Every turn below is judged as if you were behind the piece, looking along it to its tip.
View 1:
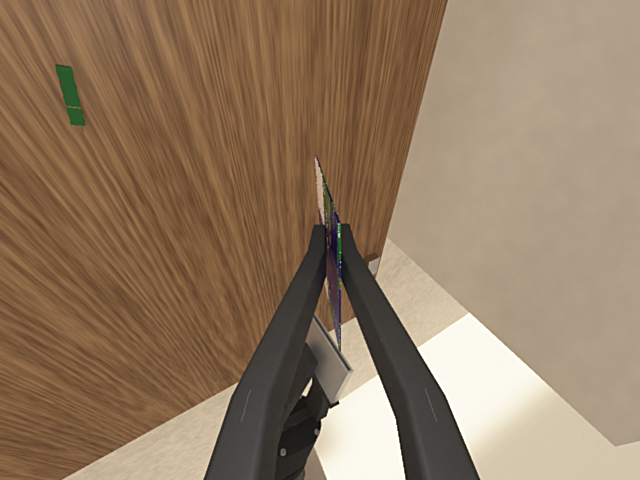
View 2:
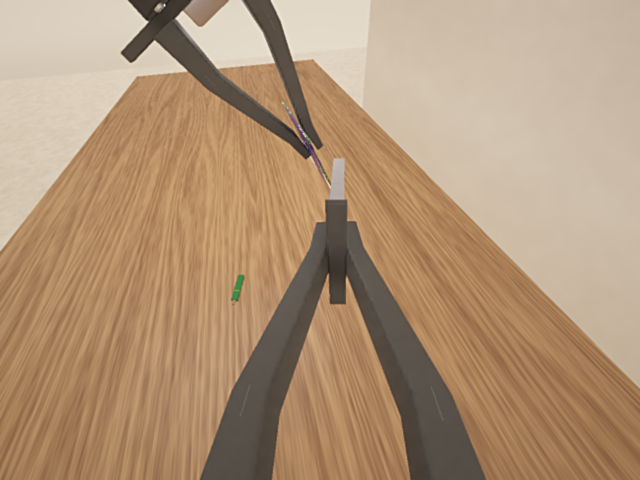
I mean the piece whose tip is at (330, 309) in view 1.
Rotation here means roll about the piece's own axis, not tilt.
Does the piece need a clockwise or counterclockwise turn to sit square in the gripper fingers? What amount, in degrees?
clockwise, 10°

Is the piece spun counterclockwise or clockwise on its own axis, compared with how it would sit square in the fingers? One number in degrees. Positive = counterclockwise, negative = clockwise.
+10
